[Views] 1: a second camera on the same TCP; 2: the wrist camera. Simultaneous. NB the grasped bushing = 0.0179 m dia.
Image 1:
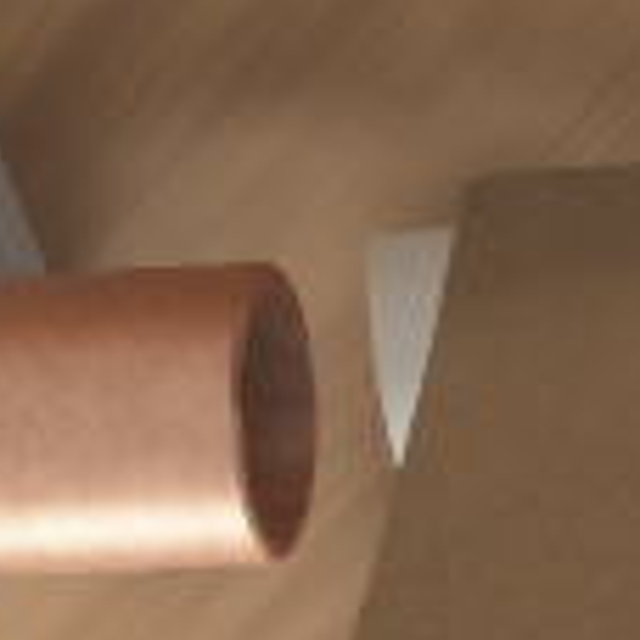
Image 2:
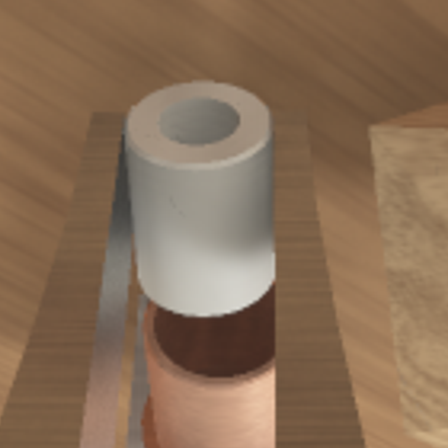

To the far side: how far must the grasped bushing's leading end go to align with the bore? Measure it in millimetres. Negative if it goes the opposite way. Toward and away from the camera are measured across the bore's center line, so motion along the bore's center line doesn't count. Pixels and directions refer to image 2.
-3

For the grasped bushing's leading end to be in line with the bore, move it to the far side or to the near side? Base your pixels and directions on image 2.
Near side

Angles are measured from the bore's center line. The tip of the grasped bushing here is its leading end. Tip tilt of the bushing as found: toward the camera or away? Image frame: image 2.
As found, the tip is tilted 8° toward the camera.

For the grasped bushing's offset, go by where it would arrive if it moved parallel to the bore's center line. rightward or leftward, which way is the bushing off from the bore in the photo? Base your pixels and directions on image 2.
leftward

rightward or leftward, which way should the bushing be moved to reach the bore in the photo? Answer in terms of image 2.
rightward
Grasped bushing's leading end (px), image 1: (392, 363)
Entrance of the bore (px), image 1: (279, 411)
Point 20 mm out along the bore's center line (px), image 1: (565, 397)
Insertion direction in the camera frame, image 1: [-1.00, 0.05, 0.06]
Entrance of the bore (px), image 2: (222, 320)
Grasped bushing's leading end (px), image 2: (207, 267)
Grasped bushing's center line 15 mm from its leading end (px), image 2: (201, 176)
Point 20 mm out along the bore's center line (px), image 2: (216, 219)
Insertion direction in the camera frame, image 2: [0.00, 0.72, 0.70]
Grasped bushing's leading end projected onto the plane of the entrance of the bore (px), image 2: (209, 306)
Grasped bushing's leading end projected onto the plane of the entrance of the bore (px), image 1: (279, 369)

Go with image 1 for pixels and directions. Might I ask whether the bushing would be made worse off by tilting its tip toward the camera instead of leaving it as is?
Yes
